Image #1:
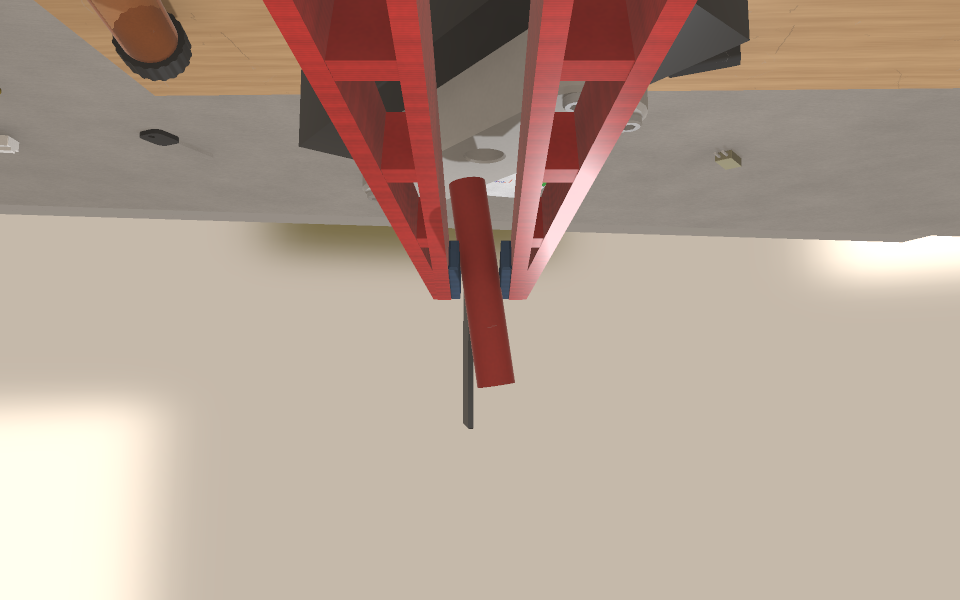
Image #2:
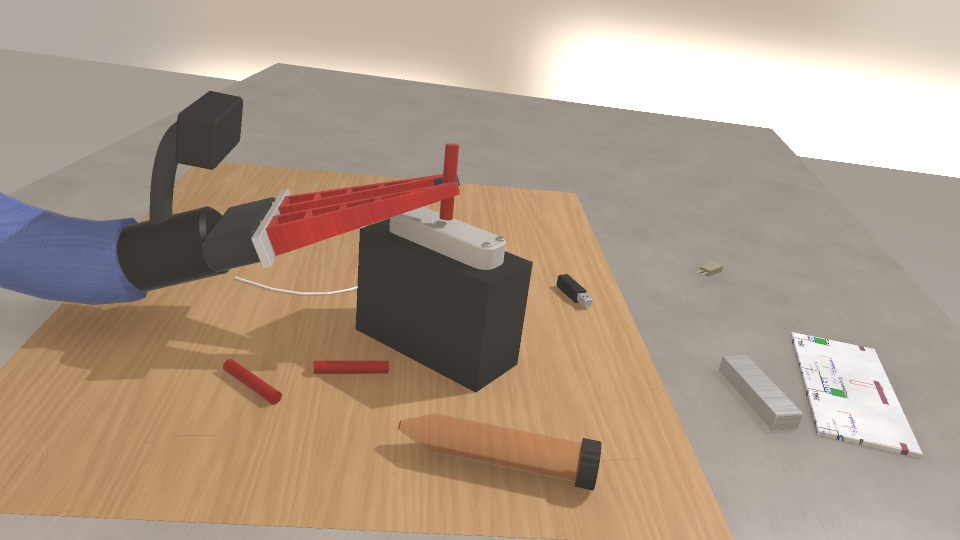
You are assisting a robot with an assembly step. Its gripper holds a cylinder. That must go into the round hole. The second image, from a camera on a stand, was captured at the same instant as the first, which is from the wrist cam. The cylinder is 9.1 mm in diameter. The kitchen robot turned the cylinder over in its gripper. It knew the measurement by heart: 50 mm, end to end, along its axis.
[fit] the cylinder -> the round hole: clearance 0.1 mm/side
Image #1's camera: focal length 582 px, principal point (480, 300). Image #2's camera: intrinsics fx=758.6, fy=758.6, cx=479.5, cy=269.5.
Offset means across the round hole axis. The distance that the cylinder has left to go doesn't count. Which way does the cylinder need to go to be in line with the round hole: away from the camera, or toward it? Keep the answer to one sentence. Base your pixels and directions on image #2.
It needs to go away from the camera.
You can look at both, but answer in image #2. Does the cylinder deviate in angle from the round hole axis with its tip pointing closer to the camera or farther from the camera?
Closer
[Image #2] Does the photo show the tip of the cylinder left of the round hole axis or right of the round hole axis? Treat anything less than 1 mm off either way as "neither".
Right
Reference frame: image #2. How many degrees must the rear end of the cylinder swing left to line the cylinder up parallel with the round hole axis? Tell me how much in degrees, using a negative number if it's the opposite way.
0
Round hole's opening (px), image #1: (484, 156)
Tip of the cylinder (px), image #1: (466, 183)
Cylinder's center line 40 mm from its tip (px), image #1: (490, 344)
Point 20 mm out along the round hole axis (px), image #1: (484, 238)
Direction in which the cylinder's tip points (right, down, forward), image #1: [-0.14, -0.98, 0.11]
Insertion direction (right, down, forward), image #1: [0.00, -0.99, 0.11]
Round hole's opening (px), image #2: (439, 222)
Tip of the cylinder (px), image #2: (446, 218)
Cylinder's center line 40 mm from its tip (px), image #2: (451, 159)
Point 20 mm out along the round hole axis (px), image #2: (441, 195)
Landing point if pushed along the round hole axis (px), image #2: (445, 225)
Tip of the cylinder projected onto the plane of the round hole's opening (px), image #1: (466, 162)
